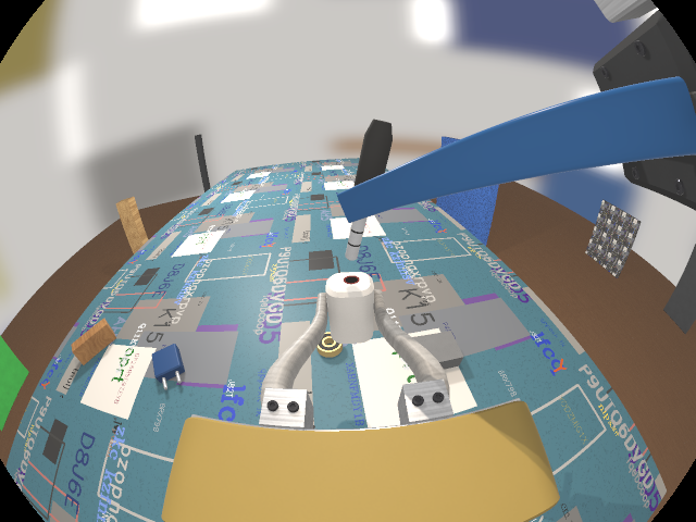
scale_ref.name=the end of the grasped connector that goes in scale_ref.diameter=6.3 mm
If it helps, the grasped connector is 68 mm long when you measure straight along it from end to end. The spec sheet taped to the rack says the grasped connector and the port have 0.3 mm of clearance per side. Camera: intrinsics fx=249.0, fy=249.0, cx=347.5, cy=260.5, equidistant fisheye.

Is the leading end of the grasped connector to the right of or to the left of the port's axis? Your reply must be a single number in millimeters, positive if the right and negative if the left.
0
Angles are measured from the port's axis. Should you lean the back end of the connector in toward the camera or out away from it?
away
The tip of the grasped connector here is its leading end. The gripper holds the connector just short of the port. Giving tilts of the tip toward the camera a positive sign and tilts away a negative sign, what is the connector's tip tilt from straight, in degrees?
-10°
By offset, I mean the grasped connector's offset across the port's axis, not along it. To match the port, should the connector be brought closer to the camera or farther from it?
Farther
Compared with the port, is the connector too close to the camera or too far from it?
Too close
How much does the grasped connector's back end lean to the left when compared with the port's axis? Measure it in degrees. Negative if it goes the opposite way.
-13
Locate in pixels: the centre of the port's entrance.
[351, 279]
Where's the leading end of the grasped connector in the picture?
[350, 258]
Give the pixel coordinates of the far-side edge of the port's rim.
[351, 276]
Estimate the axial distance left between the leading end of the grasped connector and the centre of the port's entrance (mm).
15
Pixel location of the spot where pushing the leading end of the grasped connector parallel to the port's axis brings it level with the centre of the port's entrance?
[351, 283]
